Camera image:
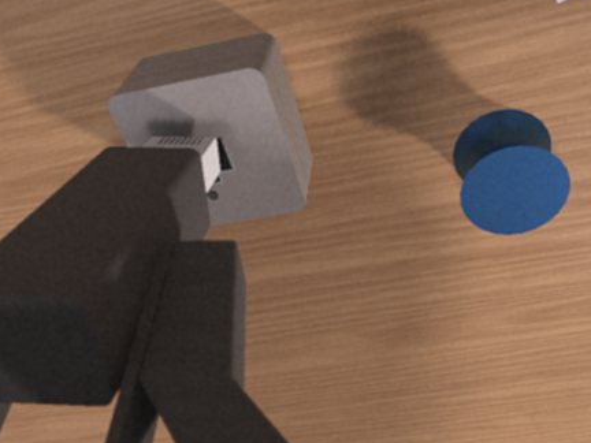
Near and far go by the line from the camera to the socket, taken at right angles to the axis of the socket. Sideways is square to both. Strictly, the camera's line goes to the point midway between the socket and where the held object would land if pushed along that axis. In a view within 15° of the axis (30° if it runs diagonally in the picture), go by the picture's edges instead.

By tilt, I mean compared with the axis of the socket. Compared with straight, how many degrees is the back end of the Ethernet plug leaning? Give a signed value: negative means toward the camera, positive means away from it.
-7°

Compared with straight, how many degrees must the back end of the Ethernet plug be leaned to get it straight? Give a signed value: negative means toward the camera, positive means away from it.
+7°

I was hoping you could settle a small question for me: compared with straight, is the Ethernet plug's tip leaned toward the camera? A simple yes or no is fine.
No

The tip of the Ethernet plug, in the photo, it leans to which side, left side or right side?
right

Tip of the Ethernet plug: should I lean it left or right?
Left.

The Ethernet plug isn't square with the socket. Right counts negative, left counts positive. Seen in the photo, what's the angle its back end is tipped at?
6°

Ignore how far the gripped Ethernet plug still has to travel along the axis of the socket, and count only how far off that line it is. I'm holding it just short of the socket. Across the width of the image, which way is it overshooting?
To the left.

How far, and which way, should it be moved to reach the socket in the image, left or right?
2 mm right

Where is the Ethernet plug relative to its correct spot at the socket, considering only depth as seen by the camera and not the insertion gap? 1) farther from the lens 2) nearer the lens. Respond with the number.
2

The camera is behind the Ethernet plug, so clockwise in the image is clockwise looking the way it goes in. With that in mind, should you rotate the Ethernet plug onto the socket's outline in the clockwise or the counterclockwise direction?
Rotate it in the counterclockwise direction.
